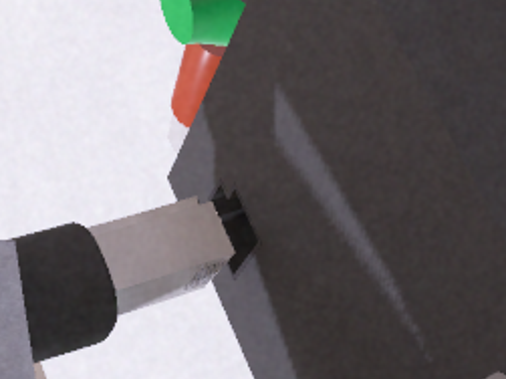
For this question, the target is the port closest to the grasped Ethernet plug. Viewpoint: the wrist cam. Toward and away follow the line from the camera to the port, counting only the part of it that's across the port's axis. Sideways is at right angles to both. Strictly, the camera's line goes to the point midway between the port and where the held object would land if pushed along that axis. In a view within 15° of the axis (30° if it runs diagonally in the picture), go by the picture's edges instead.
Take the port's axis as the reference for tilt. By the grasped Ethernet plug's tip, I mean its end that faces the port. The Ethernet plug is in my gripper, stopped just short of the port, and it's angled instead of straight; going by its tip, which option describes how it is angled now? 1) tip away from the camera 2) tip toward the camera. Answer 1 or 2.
1
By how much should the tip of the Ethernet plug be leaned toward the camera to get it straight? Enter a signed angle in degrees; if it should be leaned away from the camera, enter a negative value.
5.2°
